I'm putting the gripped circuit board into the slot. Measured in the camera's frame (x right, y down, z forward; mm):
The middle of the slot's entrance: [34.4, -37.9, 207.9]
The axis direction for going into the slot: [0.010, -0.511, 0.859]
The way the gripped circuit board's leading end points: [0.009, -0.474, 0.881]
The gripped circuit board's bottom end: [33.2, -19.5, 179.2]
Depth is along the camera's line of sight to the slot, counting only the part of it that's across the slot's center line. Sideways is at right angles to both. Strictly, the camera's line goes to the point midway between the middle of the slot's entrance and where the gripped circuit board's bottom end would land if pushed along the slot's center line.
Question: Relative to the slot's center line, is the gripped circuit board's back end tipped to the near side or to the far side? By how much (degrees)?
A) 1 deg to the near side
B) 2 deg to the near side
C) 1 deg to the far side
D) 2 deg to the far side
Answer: B
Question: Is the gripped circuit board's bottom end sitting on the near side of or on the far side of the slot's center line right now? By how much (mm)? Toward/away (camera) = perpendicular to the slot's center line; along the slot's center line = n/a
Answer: Far side, 1 mm
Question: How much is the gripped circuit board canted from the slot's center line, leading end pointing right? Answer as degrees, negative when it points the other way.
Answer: -1
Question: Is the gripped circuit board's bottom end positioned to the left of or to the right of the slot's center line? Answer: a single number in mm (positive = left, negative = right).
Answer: +1
